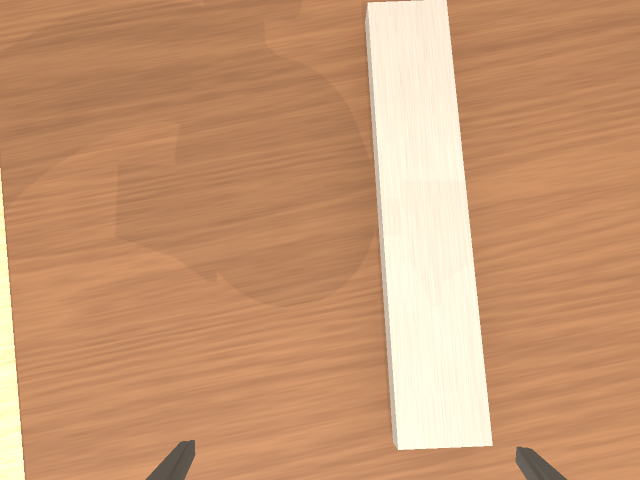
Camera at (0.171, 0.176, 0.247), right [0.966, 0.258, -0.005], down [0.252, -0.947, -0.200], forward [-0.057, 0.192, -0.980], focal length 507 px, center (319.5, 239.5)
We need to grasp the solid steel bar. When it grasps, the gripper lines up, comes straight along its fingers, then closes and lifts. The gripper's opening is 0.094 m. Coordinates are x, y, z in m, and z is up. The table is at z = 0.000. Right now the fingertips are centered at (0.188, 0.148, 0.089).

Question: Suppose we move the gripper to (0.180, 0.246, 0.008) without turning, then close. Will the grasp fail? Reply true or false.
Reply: false

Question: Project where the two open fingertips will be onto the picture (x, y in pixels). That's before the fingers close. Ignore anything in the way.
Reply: (282, 204) and (475, 207)
